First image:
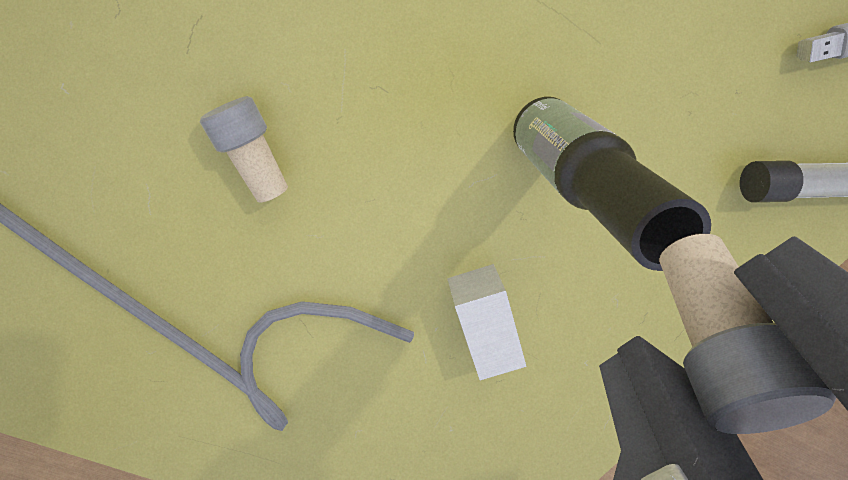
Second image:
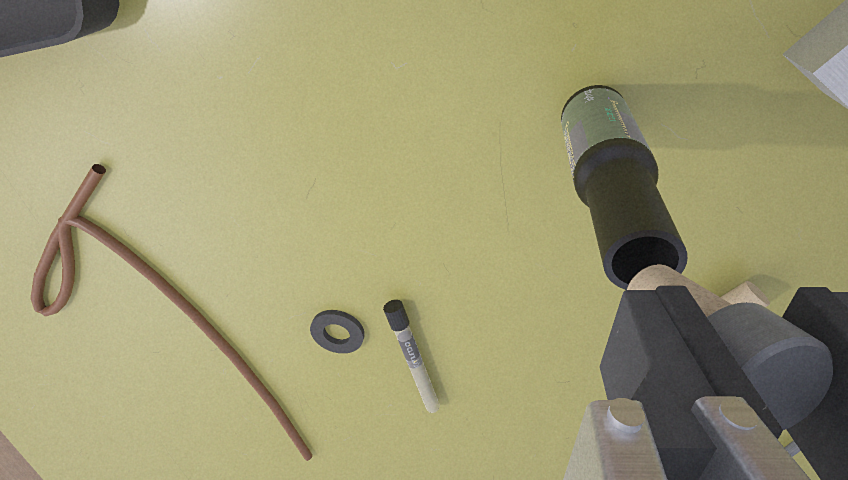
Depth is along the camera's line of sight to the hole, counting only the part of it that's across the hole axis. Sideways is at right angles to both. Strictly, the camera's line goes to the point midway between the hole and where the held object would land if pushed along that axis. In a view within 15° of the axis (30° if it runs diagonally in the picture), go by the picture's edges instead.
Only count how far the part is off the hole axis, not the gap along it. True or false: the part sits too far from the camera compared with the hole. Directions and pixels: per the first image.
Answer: False
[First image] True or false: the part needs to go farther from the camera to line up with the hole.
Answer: True
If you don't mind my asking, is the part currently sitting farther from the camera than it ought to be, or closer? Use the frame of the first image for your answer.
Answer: closer
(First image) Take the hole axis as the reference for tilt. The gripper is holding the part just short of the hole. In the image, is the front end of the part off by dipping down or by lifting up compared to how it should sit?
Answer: up
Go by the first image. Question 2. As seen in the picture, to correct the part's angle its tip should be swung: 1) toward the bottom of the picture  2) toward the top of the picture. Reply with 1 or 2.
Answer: 1
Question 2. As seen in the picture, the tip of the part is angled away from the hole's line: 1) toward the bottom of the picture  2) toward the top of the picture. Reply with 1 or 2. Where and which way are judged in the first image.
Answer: 2
